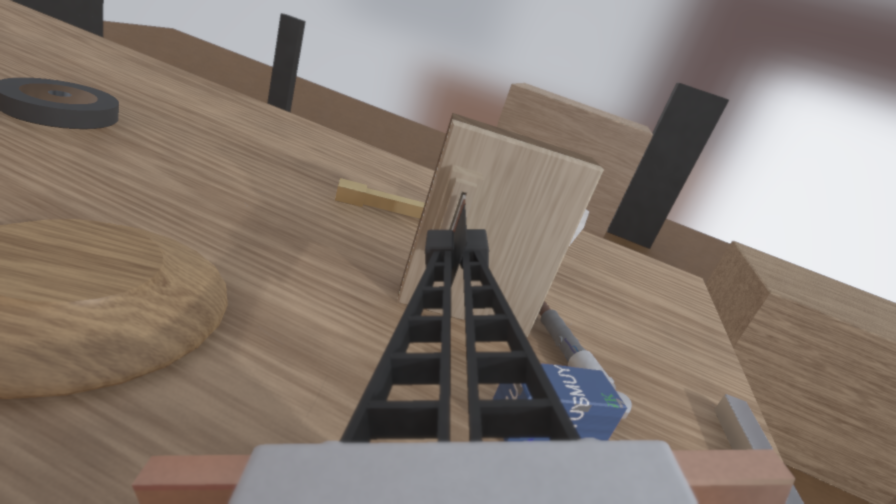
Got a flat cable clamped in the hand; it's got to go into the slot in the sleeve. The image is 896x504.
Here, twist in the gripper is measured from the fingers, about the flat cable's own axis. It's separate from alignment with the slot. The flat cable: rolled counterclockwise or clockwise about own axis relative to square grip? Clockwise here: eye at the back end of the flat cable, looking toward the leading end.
Clockwise

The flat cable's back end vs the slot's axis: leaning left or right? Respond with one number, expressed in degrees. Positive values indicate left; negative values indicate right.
0.0

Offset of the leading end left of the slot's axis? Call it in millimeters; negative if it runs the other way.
-0.2

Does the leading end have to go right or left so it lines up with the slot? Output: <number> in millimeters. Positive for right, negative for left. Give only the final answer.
-0.2

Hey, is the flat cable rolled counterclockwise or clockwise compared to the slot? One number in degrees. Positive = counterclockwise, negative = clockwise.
0.0
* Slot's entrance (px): [455, 218]
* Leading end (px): [455, 220]
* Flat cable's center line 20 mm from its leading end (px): [456, 241]
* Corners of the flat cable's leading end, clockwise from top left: [463, 195], [465, 195], [448, 243], [446, 243]
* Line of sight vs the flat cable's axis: 21.4 degrees
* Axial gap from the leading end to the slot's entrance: 2.3 mm
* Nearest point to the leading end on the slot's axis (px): [455, 220]
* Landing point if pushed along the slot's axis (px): [455, 217]
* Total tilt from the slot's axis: 0.1 degrees
